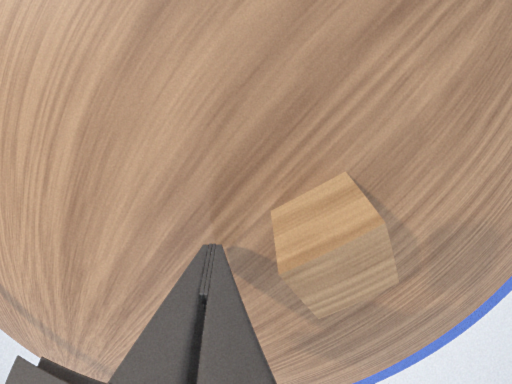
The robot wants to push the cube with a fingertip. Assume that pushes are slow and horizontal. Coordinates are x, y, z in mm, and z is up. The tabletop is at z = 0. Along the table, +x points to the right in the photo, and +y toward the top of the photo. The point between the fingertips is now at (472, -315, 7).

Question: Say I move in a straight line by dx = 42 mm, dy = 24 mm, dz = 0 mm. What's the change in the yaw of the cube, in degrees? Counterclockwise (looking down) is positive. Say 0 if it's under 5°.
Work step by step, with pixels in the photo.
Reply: The push goes from (214, 256) to (301, 217).
In the photo, it goes mostly right.
The center of mass is at (334, 246). Projected to the push's height, it's at (327, 229).
The push's line passes above the center of mass.
Pushing right, above the center of mass, turns it clockwise.
Answer: -38

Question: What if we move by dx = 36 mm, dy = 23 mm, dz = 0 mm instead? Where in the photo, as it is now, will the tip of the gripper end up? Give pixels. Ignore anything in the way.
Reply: (288, 218)

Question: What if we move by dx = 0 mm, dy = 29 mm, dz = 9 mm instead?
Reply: (204, 222)

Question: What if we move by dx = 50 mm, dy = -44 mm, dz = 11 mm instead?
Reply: (304, 316)

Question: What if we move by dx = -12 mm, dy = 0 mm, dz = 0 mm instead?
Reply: (191, 255)

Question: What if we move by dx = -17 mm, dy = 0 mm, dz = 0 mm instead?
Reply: (182, 255)
